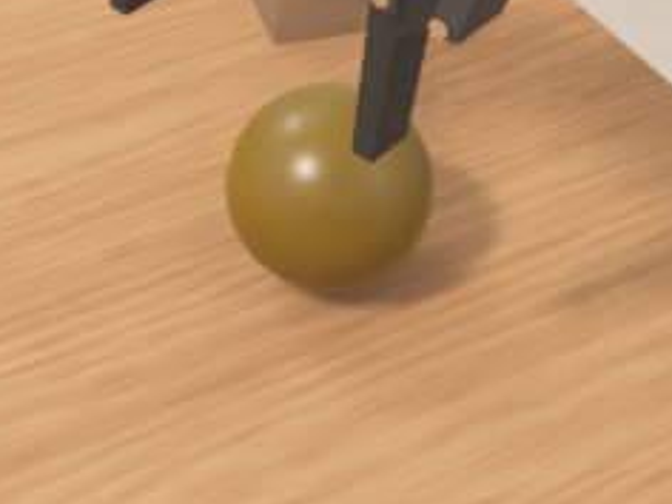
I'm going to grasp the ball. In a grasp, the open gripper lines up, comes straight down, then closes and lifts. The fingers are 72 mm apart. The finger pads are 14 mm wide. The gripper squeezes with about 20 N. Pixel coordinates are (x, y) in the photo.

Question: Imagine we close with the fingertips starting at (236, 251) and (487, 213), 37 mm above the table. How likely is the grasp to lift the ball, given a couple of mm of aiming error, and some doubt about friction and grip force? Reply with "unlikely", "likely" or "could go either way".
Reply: unlikely
